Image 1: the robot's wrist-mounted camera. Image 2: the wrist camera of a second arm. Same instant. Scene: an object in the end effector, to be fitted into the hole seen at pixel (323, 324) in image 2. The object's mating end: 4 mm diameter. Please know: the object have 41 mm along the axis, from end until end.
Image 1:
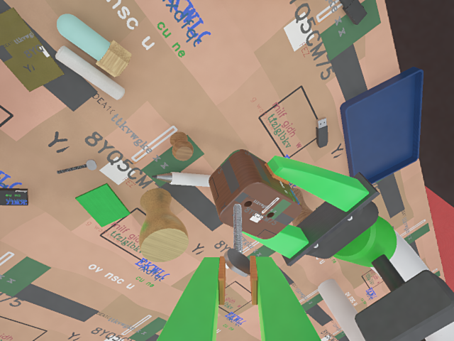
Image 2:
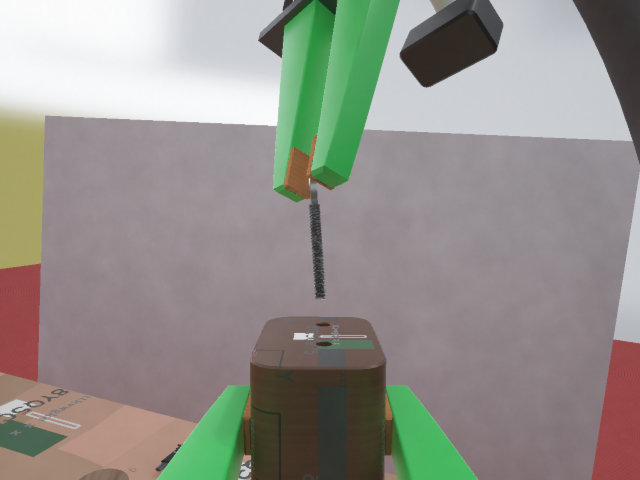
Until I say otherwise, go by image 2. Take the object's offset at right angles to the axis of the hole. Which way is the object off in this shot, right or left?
It's off to the left.
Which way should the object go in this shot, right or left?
It should go right.
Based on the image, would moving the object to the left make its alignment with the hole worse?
Yes
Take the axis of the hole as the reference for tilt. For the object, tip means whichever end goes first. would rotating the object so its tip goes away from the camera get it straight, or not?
yes
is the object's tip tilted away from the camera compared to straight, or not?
no
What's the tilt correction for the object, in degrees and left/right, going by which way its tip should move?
4.1° left
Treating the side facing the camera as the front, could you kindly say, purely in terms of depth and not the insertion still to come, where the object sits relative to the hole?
Behind it
